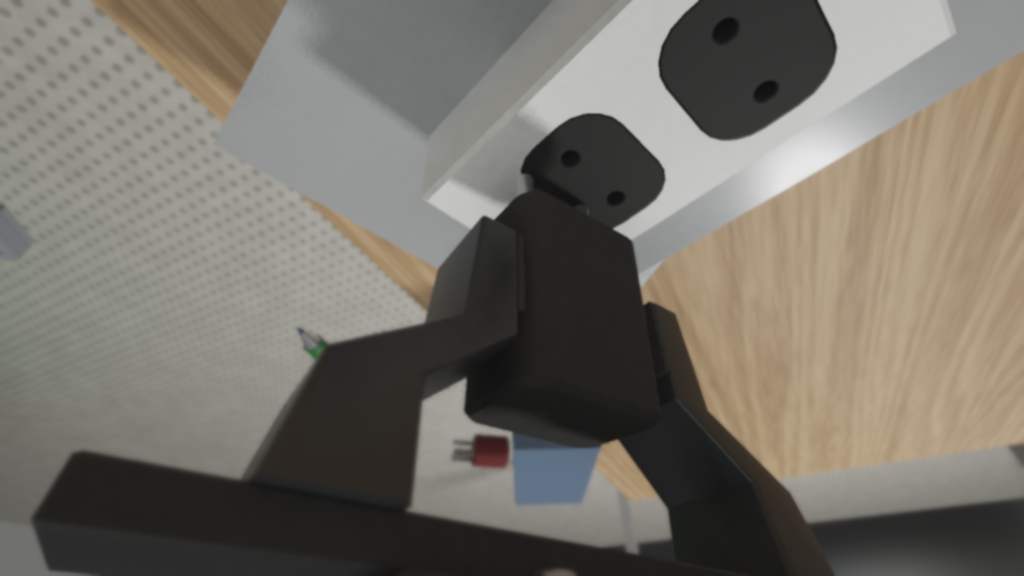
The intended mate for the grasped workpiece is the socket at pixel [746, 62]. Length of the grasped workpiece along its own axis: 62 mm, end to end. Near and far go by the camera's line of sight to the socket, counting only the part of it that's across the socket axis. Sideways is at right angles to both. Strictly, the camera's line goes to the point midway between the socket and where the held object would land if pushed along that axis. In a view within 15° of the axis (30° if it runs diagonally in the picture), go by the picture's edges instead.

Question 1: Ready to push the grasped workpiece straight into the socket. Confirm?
No. Swing the grasped workpiece's back end 4° right and 3° toward the camera, pivoting on its tip. Twist it 9° clockwise, as seen from its back end. Shift the grasped workpiece 0.0505 m right and 0.0129 m toward the camera. Then slide it straight in.
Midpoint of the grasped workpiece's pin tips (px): (553, 194)
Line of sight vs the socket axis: 36°
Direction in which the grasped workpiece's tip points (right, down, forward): [0.03, -0.82, 0.57]
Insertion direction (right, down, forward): [-0.02, -0.78, 0.63]
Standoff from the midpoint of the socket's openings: 0.0003 m
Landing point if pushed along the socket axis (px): (553, 193)
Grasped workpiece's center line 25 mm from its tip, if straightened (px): (562, 263)
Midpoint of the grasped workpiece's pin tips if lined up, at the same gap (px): (747, 63)
